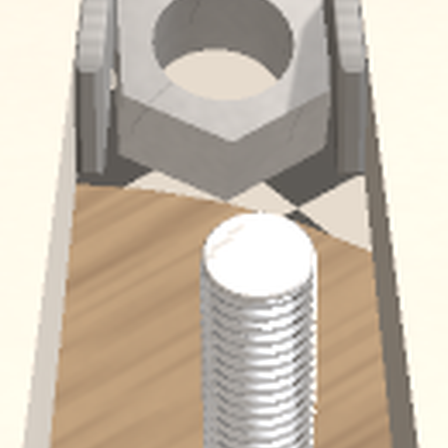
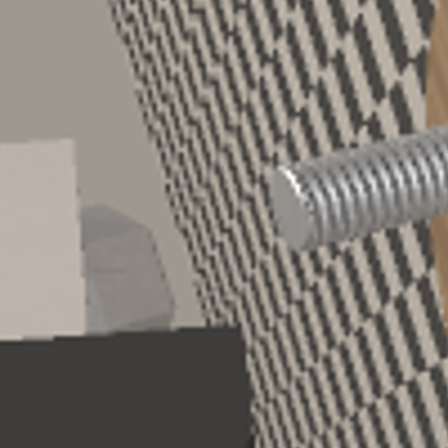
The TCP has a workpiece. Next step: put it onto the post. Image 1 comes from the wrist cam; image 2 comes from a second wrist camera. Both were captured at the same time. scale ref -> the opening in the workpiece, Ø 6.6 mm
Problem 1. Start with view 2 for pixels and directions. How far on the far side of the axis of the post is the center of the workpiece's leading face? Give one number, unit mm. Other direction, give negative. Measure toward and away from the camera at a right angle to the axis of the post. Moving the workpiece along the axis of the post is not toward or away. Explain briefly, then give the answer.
View 2: leading end at (133, 283), post at (287, 210)
View 1: leading end at (217, 106), post at (258, 253)
Let g be the gap along the axis, d the offset away from view 2's camera, and s the offset downward in view 2
s ≈ 2.1 mm
In view 2 it looks 10.7 mm out along the axis: 0.93 g + 0.36 d = 10.7
In view 1 it looks -2.0 mm across the axis (right is positive): -0.49 d - 0.87 s = -2.0
Solving: g = 11.4 mm, d = 0.4 mm
=> 0.4

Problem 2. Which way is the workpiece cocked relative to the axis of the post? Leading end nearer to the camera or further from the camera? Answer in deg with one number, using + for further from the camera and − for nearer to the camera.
9

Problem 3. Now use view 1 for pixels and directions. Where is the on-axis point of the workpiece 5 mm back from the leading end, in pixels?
(223, 43)

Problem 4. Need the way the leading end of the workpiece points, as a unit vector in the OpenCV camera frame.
[-0.05, 0.69, 0.72]

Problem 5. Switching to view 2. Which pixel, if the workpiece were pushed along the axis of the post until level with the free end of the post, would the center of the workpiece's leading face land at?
(294, 241)

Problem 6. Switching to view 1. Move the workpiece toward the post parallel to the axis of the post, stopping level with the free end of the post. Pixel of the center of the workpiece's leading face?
(219, 266)
